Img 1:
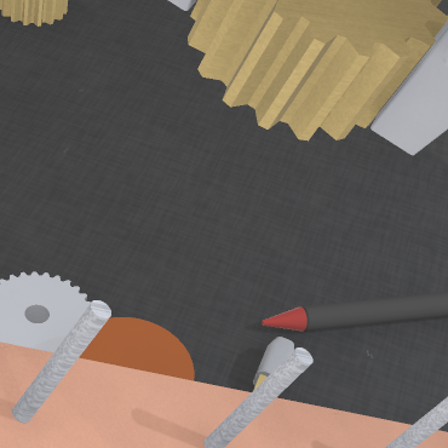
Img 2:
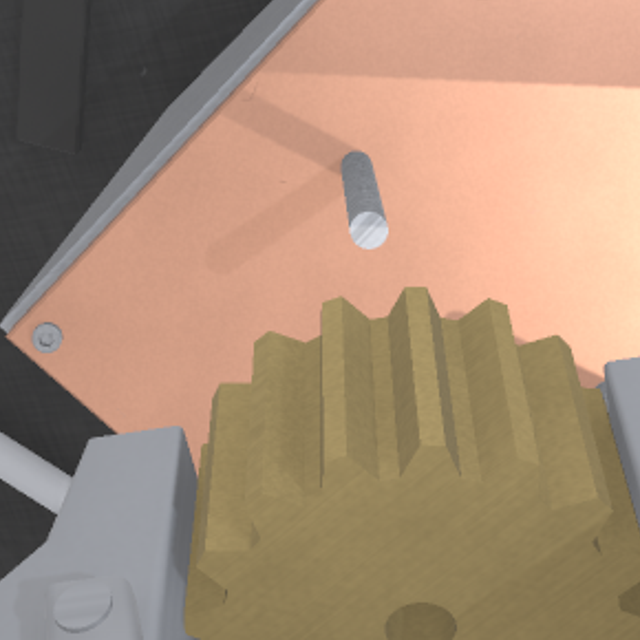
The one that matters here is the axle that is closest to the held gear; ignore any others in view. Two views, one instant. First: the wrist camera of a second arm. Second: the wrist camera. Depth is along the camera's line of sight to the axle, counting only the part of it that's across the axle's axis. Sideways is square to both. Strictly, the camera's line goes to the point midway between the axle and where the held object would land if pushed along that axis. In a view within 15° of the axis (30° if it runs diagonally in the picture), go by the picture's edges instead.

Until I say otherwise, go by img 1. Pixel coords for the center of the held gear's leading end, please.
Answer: (286, 58)
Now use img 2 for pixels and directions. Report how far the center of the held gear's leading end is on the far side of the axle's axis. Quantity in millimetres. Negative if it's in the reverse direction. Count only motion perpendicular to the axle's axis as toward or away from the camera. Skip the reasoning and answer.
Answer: 2.3
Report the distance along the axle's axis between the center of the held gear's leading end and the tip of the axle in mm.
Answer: 74.3 mm
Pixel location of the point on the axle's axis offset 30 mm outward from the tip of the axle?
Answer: (381, 291)
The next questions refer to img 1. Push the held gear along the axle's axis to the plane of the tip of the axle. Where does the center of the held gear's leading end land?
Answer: (95, 312)
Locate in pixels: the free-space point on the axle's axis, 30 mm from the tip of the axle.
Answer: (167, 221)
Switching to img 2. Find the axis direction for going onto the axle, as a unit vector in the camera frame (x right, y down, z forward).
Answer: [-0.01, -0.13, 0.99]
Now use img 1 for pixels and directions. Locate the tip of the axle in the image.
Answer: (101, 309)
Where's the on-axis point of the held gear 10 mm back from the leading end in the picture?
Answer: (312, 17)
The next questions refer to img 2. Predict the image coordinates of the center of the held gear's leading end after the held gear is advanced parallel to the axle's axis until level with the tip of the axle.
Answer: (367, 245)
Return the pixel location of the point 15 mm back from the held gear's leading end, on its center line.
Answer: (416, 576)
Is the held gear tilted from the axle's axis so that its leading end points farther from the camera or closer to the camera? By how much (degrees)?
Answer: 18° closer
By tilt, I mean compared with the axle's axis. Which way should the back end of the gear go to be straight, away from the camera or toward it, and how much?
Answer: Toward the camera, 18 degrees.
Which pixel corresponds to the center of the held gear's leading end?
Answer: (406, 455)
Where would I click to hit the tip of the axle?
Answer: (369, 230)
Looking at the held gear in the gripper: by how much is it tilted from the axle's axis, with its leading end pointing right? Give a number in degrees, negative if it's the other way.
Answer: 4
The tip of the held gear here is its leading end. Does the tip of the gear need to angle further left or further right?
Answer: Further left
